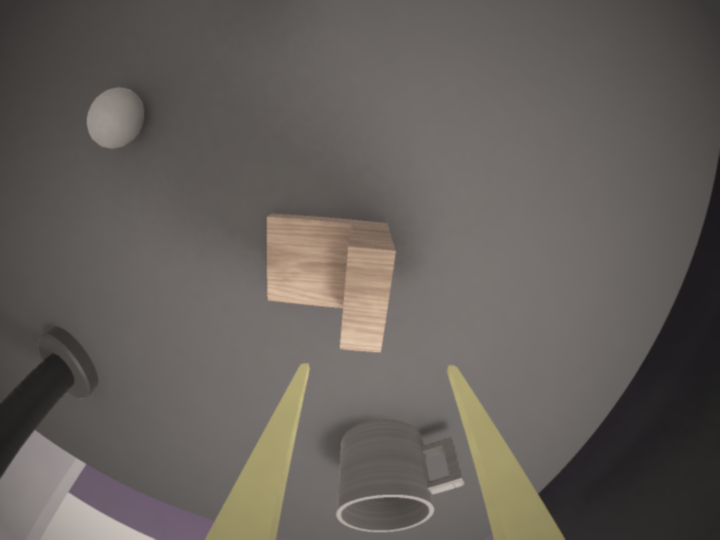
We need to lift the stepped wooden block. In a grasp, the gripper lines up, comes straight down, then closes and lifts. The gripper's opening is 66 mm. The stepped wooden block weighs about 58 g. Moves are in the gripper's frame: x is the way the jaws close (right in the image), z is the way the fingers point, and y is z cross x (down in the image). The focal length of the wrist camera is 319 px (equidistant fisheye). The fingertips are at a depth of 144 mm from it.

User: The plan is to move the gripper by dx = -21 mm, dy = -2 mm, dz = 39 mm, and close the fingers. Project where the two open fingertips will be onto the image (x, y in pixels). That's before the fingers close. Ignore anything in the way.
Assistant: (283, 319) and (398, 323)

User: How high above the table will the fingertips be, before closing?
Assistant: 38 mm

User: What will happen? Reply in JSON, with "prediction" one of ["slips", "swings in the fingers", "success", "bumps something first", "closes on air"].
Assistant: {"prediction": "success"}

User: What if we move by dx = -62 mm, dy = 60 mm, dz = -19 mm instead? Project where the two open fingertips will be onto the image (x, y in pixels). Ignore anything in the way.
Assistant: (208, 454) and (319, 470)

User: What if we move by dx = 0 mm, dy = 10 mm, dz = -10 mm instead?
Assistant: (307, 396) and (448, 397)

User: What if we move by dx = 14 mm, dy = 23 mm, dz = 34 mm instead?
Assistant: (342, 361) and (451, 361)

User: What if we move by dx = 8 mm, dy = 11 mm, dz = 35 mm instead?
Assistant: (332, 344) and (444, 346)
